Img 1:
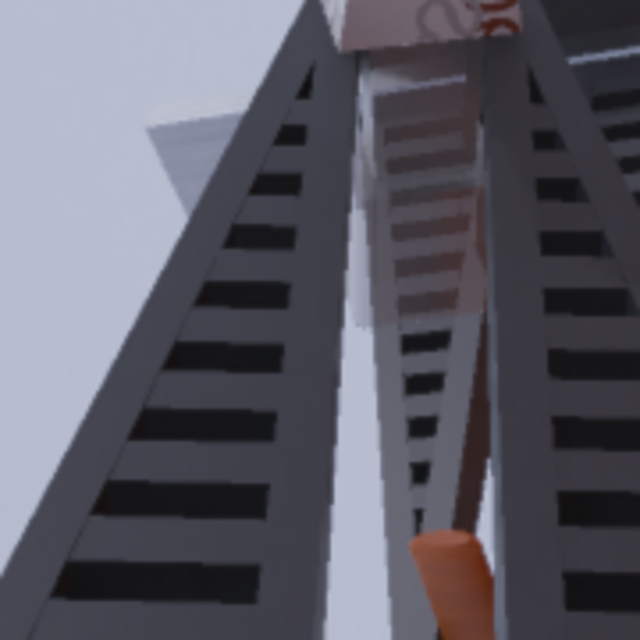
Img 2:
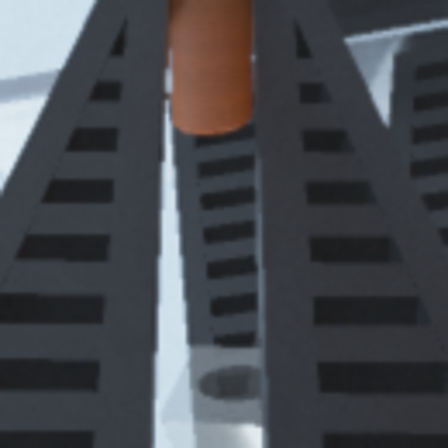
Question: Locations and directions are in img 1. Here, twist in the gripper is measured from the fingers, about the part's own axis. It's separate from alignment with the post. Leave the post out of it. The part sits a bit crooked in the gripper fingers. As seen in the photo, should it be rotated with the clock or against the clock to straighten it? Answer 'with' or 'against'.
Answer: with

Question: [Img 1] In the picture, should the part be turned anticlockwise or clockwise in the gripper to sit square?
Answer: clockwise

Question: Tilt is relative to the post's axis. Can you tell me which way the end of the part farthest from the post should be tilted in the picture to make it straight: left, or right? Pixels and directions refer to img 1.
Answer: Left

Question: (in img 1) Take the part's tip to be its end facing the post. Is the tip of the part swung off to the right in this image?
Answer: No.

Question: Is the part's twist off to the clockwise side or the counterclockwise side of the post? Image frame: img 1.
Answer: counterclockwise

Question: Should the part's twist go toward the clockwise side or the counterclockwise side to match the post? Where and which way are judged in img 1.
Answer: clockwise

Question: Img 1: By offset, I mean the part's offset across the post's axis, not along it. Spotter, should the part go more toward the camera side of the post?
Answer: Yes

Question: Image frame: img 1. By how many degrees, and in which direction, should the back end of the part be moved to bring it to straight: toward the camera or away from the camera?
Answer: 9°, away from the camera

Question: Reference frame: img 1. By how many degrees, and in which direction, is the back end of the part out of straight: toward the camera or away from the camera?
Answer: 9°, toward the camera

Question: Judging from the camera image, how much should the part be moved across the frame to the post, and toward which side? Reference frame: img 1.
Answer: 5.4 mm toward the left

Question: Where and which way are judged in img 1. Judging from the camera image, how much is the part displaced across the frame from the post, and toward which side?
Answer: 5.4 mm toward the right
